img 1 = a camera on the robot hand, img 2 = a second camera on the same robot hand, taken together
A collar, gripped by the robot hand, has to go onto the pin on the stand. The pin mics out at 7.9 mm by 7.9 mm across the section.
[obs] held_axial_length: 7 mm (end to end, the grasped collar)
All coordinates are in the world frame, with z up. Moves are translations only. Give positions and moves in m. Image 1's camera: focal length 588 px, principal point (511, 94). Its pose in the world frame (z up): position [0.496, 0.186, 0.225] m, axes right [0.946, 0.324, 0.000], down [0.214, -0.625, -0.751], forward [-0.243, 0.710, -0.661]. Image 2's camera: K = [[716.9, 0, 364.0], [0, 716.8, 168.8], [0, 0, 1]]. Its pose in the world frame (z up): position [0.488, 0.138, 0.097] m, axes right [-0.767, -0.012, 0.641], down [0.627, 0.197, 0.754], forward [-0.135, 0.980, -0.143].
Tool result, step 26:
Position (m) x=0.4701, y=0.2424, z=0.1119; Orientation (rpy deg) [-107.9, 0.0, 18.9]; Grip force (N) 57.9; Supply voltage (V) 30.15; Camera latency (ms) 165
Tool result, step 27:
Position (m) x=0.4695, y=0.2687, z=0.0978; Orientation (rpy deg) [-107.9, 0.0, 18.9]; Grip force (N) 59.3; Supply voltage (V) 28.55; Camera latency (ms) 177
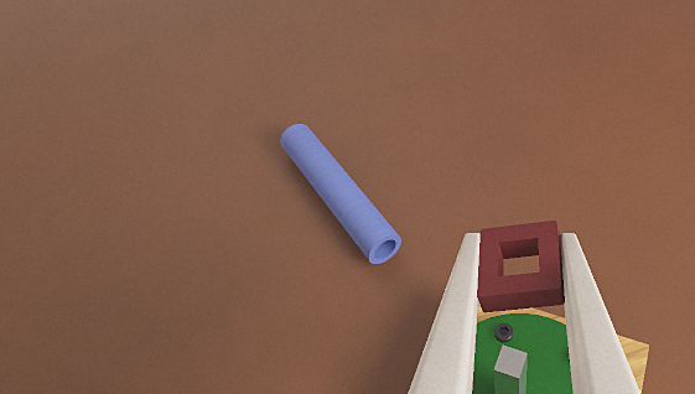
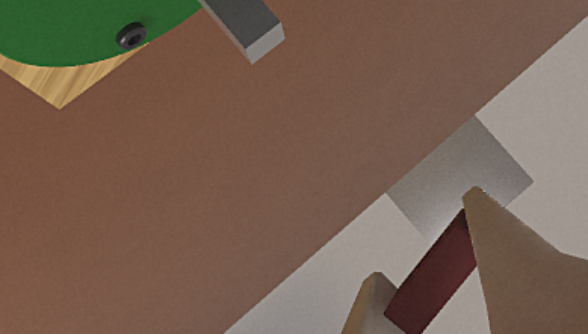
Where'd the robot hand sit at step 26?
x=0.4701, y=0.2424, z=0.1119

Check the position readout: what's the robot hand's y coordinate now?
0.2687

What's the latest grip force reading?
59.3 N

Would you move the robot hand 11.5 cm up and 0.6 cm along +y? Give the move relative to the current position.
x=0.0000, y=0.0060, z=0.1150
